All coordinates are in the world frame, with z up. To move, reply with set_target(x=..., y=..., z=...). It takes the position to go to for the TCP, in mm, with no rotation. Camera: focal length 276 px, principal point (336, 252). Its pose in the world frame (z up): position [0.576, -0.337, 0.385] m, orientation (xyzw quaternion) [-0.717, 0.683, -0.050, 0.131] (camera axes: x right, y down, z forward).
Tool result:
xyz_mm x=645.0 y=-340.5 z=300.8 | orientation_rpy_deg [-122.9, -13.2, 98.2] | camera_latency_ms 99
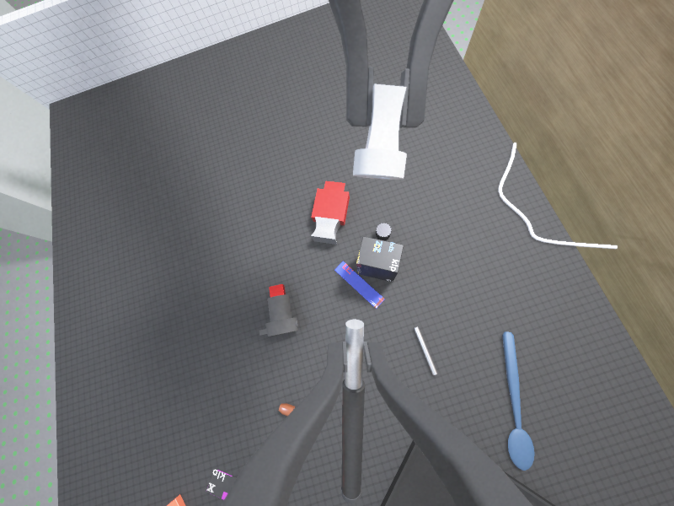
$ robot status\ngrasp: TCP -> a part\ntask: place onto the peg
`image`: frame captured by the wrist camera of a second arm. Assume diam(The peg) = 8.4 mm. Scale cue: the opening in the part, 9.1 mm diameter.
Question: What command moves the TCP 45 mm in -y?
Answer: set_target(x=645.0, y=-385.5, z=300.8)
